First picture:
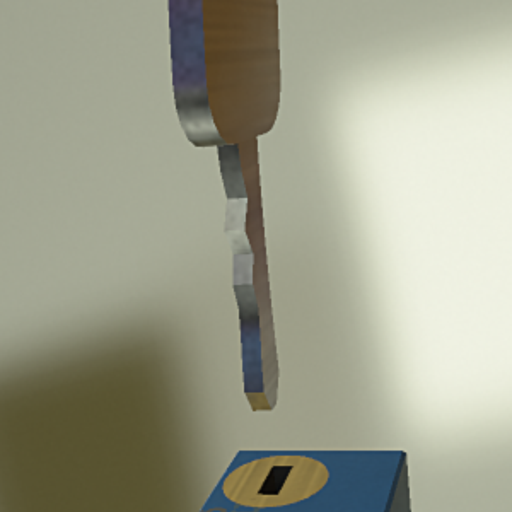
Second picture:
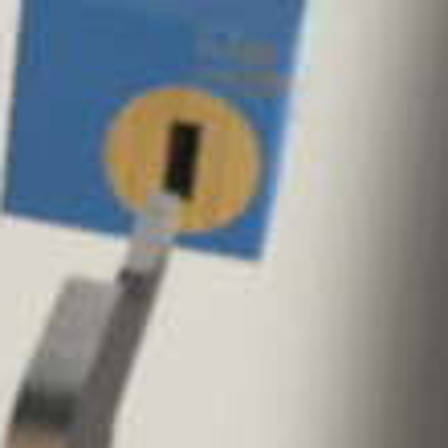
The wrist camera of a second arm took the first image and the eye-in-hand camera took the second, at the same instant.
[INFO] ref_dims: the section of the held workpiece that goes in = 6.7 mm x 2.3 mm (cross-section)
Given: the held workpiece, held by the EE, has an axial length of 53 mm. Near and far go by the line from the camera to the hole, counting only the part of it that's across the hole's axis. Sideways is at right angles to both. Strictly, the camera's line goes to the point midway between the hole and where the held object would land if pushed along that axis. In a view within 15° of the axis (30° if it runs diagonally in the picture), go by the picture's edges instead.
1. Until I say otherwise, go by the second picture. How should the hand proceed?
It's lined up and straight, so push it straight in.
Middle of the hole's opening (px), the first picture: (275, 480)
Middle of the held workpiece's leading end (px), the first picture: (264, 407)
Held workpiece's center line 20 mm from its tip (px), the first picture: (244, 232)
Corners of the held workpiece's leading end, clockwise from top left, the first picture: (257, 403), (276, 403), (271, 410), (252, 410)
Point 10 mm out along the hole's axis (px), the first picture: (264, 401)
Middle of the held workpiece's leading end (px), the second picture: (163, 209)
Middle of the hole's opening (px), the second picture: (181, 160)
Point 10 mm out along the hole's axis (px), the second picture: (162, 213)
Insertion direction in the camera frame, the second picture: [-0.01, -0.26, 0.96]
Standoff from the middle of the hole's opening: 9.3 mm
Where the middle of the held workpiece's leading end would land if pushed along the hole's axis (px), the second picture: (181, 160)
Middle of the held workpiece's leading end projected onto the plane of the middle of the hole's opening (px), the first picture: (275, 480)
